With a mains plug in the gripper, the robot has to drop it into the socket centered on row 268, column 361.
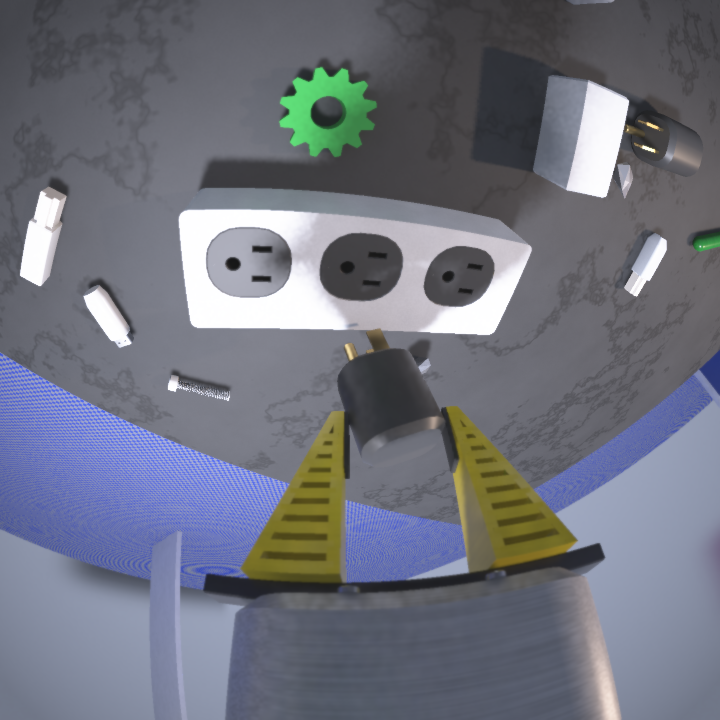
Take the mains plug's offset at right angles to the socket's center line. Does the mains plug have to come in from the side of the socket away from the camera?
Yes

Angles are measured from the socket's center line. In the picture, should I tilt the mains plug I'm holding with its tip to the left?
No

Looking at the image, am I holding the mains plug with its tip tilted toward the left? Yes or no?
Yes

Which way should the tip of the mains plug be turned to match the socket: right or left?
Right

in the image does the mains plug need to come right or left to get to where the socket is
right

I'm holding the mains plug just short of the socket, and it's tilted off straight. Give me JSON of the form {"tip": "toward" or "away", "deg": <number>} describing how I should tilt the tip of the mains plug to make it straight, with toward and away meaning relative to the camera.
{"tip": "away", "deg": 9}

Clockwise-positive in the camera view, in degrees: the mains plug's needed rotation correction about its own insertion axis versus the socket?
12°

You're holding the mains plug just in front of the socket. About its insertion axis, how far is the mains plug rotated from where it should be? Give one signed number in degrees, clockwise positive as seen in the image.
-12°
